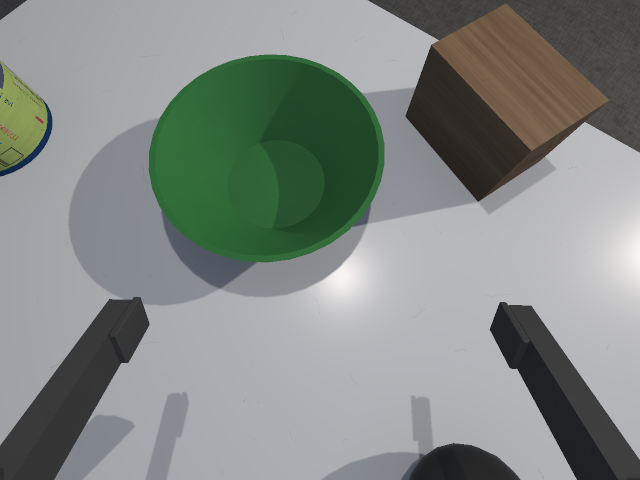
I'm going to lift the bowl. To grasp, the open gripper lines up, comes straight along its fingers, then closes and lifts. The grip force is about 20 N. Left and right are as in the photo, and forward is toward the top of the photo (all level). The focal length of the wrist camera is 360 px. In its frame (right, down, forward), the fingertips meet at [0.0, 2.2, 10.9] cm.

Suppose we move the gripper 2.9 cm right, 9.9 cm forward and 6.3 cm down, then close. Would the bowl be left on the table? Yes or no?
Yes

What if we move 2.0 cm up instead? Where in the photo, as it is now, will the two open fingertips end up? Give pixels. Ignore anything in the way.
[110, 301] and [530, 307]

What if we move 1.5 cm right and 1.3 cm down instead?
[210, 314] and [521, 319]

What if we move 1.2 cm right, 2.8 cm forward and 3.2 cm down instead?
[220, 249] and [476, 252]

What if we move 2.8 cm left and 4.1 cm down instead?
[124, 321] and [380, 325]

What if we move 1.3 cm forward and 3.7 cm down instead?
[192, 289] and [447, 293]

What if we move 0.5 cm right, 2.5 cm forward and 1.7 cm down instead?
[189, 246] and [475, 250]

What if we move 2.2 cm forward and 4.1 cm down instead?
[197, 269] and [442, 273]

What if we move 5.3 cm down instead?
[201, 324] and [438, 327]
